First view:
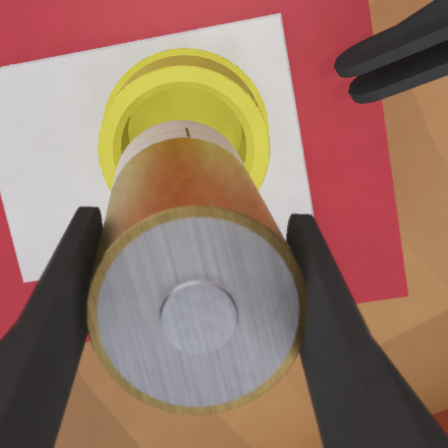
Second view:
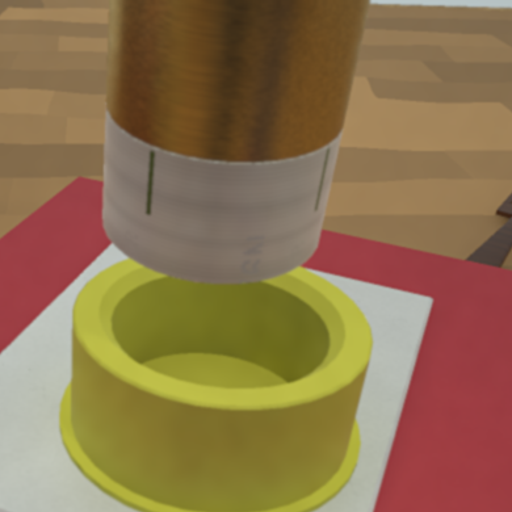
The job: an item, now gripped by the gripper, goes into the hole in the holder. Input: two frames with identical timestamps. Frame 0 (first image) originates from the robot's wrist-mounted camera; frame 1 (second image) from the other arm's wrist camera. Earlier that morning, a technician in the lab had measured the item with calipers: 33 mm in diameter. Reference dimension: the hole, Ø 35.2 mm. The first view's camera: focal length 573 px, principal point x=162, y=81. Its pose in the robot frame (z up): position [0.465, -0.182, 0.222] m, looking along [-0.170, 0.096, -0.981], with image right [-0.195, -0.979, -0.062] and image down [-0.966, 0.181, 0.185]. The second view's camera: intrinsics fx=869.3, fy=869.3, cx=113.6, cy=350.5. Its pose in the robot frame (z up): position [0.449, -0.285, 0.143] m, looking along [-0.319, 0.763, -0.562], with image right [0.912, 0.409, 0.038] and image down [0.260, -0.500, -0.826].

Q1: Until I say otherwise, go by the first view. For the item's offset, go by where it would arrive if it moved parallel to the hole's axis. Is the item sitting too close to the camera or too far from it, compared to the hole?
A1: Too far

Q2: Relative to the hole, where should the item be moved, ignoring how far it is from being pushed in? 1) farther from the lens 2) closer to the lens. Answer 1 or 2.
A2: 2

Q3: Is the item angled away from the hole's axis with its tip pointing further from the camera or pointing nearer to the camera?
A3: Further

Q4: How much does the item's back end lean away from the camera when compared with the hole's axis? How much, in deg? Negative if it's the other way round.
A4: -3

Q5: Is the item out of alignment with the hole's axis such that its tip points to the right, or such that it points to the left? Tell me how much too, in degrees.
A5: 4° left

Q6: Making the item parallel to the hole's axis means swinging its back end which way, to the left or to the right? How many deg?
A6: 4° left
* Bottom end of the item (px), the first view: x=180, y=183
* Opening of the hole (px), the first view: x=183, y=151
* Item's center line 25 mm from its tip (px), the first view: x=185, y=221
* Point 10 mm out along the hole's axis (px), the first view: x=182, y=162
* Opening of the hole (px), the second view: x=221, y=315
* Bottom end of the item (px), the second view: x=210, y=223
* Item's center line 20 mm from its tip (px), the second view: x=225, y=98
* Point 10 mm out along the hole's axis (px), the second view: x=228, y=260
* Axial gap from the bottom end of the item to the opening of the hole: 14.8 mm
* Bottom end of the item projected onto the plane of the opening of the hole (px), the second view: x=201, y=306
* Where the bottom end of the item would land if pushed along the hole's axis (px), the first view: x=181, y=164
